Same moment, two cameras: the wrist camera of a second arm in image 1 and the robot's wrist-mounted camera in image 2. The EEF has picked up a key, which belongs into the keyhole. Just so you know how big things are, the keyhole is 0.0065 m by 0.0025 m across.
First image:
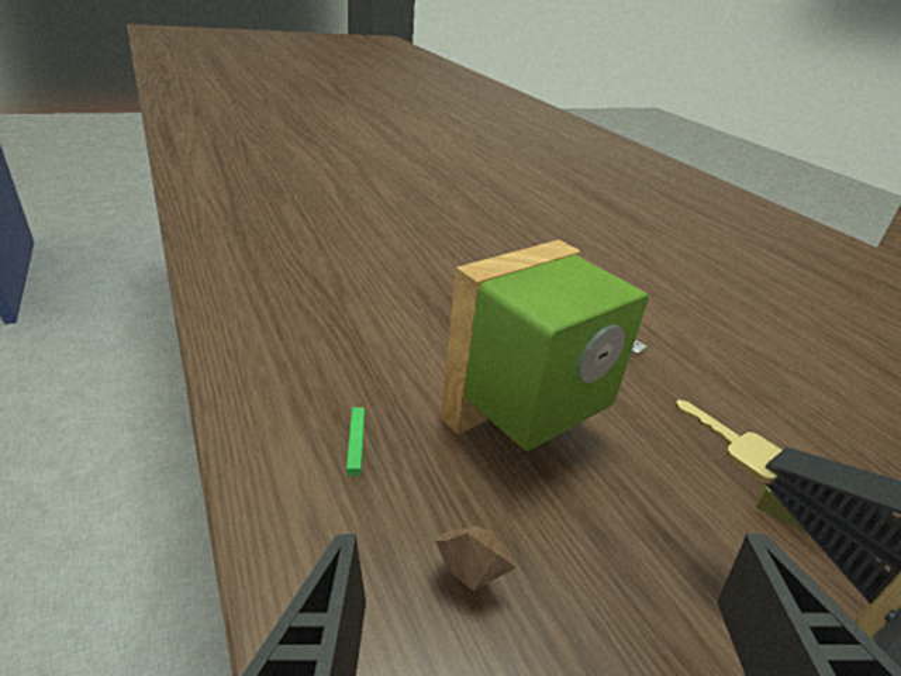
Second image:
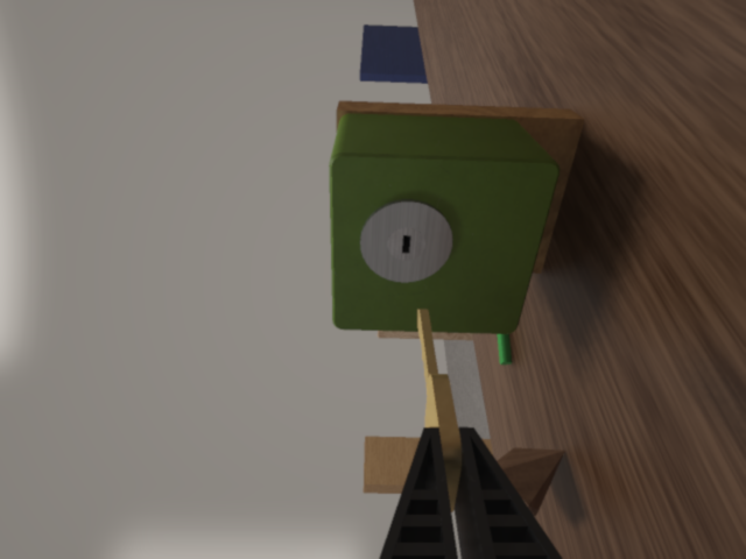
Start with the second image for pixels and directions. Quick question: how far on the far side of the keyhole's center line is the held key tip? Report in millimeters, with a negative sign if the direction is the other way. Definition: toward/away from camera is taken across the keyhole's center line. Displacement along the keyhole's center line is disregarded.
-2.4

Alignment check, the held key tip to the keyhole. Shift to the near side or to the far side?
Far side

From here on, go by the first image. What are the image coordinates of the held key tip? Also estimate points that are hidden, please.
(677, 402)

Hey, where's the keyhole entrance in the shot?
(603, 355)

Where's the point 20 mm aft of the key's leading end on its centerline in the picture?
(719, 430)

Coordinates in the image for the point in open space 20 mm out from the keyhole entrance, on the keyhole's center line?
(638, 378)

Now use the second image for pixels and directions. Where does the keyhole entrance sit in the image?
(406, 244)

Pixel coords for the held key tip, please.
(422, 312)

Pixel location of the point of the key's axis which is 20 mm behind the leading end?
(430, 371)

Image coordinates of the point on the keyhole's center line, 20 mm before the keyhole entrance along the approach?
(410, 279)

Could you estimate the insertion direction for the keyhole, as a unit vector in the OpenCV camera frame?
[0.00, -0.56, 0.83]

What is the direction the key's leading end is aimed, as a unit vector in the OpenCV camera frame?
[0.00, -0.56, 0.83]

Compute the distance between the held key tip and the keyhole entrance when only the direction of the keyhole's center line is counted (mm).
38.5

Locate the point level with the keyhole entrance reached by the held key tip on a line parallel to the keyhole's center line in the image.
(411, 236)

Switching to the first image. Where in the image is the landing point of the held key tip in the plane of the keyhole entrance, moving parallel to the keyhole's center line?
(606, 356)

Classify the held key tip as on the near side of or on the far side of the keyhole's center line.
Far side

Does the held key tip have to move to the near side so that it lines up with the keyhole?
Yes
